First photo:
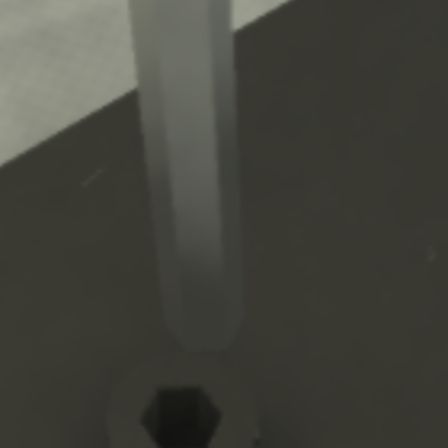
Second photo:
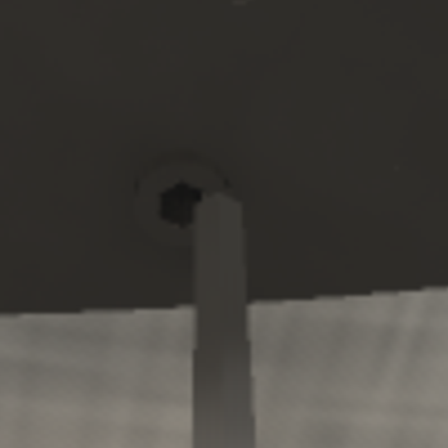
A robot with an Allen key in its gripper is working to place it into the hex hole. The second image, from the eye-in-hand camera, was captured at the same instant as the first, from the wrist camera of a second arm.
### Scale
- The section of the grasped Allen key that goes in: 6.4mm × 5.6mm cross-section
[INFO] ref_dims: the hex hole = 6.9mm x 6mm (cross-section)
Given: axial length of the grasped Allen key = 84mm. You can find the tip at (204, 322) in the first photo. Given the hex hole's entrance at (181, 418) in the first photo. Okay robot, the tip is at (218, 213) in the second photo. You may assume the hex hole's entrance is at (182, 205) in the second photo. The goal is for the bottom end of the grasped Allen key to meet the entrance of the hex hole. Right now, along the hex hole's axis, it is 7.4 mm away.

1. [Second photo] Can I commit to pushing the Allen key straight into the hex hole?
No. Swing the Allen key's tail end 2° to the right, pivoting on its tip. Shift the Allen key 4.4 mm to the left and 2.8 mm further from the camera. Then guide it straight in.
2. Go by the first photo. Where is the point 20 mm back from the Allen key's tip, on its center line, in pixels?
(194, 184)
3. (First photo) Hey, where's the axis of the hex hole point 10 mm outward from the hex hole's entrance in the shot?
(181, 360)
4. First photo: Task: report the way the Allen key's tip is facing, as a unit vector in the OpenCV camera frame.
[0.10, 0.51, 0.85]
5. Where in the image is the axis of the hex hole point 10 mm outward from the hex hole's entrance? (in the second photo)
(184, 246)
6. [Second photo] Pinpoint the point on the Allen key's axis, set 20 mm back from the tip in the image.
(220, 304)
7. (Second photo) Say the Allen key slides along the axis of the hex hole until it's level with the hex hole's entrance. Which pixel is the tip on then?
(215, 184)
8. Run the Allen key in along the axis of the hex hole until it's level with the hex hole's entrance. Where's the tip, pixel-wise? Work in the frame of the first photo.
(204, 366)
